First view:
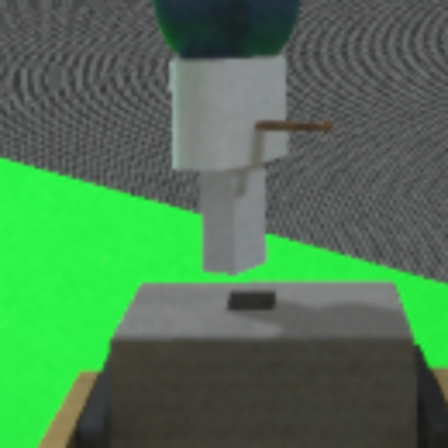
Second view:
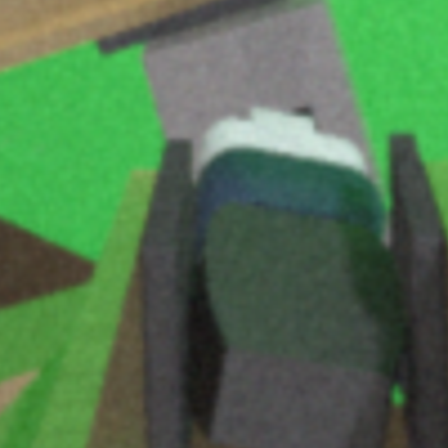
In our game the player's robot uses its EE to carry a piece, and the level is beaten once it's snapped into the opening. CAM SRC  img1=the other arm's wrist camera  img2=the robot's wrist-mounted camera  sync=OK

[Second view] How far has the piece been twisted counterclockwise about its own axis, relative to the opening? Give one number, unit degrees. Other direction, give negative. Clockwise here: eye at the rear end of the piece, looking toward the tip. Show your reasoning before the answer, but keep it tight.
Across its tip, its midline runs from [250, 125] to [309, 136]
Matched to the opening, that would run from [250, 139] to [308, 121]
So it's rolled about 27° clockwise
Final answer: -27

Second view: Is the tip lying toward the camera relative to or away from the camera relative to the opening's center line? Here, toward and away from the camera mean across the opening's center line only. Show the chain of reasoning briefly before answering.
The second view: tip at [279, 130], opening at [284, 135]
The first view: tip at [234, 268], opening at [251, 300]
Let g be the gap along the axis, d the offset away from the second view's camera, and s the offset to the right in the second view
s ≈ -0.5 mm
In the second view it looks -0.6 mm out along the axis: 0.3 g + 0.95 d = -0.6
In the first view it looks 3.2 mm out along the axis: 0.97 g - 0.08 d + 0.24 s = 3.2
Solving: g = 3.3 mm, d = -1.7 mm
Final answer: Toward

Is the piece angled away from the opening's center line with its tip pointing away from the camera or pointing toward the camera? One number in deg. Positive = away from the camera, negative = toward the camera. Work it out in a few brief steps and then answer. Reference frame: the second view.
If it were straight, the piece would be seen about 17° from end-on
It's seen about 16° from end-on
Its rear end leans 17 - 16 = 1° toward the camera, so its tip points away from the camera
Final answer: 1

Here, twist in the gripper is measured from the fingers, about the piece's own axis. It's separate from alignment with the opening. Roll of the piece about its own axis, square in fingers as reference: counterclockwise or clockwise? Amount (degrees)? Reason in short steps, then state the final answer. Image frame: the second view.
Across its tip, its midline runs from [250, 125] to [309, 136]
Square in the fingers, that would run from [249, 131] to [310, 129]
So it's rolled about 13° clockwise
Final answer: Clockwise, 13°

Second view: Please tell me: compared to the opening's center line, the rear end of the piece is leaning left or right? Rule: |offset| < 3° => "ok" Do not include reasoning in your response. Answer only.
ok
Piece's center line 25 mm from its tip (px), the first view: [229, 25]
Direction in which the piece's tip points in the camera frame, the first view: [0.02, 1.00, -0.06]
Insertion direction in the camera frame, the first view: [0.01, 1.00, -0.04]
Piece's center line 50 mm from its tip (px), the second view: [294, 327]
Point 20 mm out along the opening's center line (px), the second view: [285, 201]
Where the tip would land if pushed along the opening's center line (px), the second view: [279, 121]
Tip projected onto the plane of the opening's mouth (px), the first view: [235, 300]

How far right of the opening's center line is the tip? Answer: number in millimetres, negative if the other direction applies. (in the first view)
-1.7
